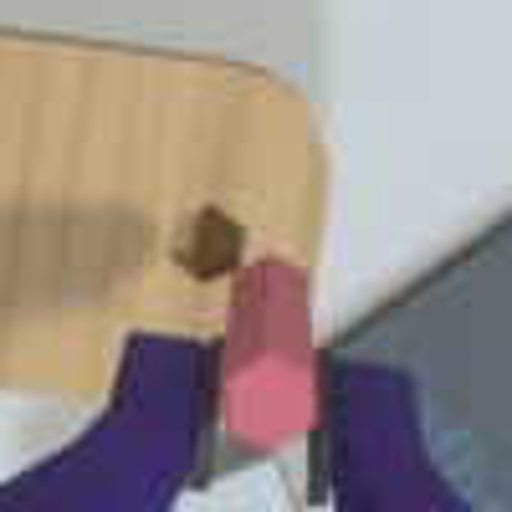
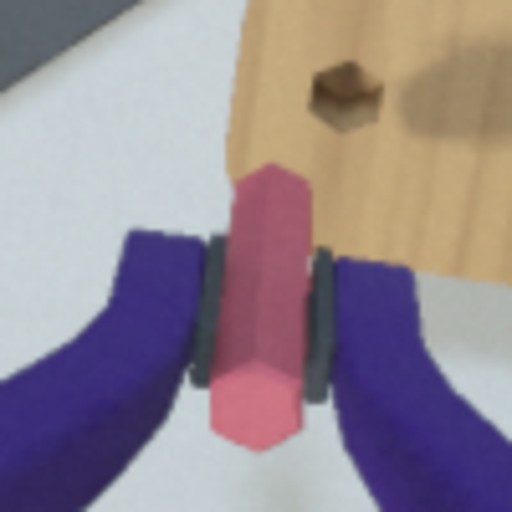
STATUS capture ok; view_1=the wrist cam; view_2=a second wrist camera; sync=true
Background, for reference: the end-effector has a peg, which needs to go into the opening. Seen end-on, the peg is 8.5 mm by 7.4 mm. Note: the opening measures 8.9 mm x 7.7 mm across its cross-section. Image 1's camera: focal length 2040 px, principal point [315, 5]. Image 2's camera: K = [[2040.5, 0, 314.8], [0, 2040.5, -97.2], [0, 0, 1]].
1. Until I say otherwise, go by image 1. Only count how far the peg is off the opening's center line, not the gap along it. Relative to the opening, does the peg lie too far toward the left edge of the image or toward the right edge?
It lies too far toward the right edge.
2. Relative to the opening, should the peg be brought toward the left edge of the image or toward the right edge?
It should be brought toward the left edge.
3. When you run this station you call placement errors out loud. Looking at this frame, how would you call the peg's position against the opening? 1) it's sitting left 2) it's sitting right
2
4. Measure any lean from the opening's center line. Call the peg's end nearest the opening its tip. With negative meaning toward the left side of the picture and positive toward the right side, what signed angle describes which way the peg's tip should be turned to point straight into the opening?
-2°
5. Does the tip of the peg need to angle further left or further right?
Further left
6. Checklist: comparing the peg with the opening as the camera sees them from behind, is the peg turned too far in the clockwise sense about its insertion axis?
No
